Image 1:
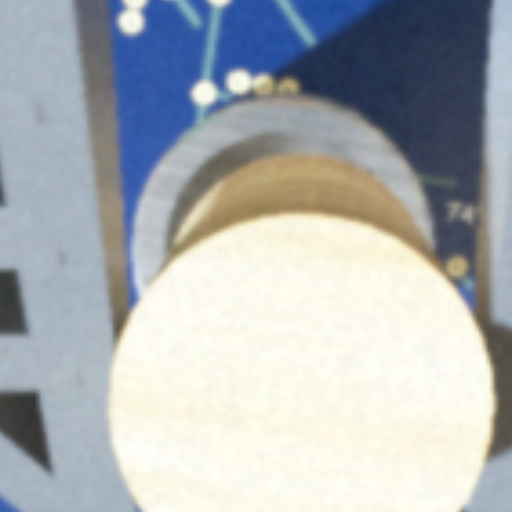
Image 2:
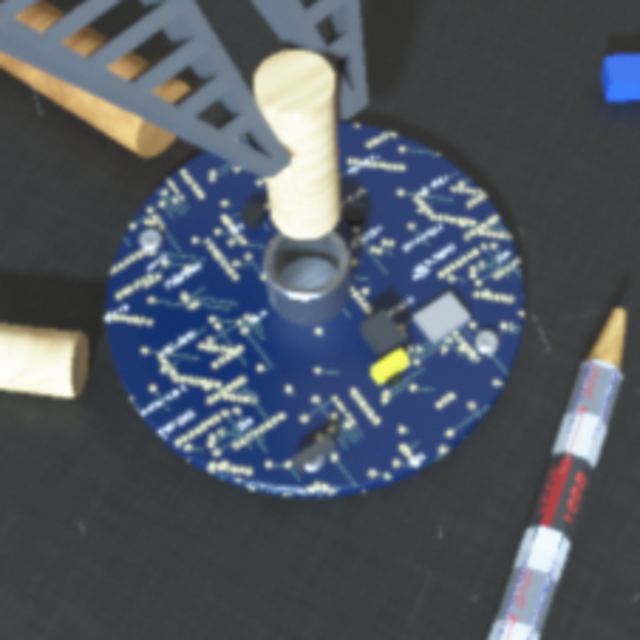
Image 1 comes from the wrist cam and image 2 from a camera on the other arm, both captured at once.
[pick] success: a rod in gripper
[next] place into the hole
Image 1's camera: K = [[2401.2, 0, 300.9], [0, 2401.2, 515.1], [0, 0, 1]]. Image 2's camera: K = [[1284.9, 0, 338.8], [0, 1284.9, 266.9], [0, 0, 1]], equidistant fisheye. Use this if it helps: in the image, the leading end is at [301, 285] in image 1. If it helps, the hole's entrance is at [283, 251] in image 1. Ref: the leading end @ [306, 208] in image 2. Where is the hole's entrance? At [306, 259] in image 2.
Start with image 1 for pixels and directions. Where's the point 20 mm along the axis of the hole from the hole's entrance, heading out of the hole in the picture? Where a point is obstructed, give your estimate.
[280, 283]

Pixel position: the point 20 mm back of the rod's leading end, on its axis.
[301, 327]

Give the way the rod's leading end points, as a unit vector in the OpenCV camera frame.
[0.00, -0.20, 0.98]

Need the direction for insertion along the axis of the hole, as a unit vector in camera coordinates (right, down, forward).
[0.00, -0.20, 0.98]

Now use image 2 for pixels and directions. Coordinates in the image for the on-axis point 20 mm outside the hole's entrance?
[302, 214]

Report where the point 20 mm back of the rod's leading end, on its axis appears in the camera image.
[301, 157]

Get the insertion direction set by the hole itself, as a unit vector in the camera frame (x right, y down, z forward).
[0.03, 0.49, 0.87]

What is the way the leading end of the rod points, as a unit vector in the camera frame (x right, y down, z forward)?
[0.03, 0.49, 0.87]

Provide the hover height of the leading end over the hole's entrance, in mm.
21.0

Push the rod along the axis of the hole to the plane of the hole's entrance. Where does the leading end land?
[310, 255]

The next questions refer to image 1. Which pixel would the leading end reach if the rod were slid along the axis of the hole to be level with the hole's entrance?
[301, 251]

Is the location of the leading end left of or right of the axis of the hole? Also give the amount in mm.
1.2 mm right
